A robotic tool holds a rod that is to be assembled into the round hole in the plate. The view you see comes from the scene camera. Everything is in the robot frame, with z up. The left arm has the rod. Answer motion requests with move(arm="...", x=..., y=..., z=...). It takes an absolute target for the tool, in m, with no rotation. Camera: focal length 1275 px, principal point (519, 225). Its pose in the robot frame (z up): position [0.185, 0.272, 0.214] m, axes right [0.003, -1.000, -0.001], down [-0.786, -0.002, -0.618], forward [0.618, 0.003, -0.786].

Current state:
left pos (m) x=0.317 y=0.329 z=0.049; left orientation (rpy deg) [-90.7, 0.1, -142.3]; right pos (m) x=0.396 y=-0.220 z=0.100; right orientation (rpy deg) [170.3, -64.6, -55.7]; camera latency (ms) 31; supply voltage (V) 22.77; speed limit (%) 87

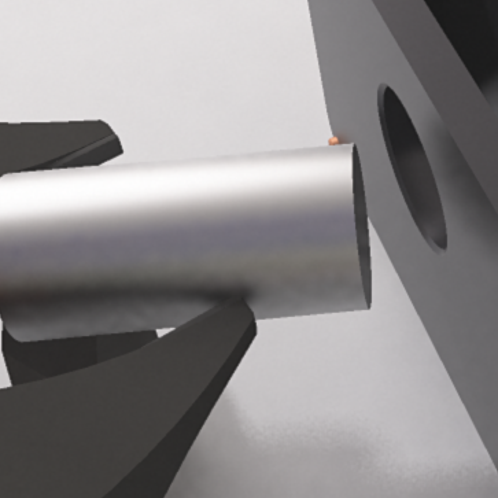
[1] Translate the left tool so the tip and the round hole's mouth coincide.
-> move(arm="left", x=0.327, y=0.321, z=0.052)
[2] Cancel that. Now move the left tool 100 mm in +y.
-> move(arm="left", x=0.317, y=0.429, z=0.049)
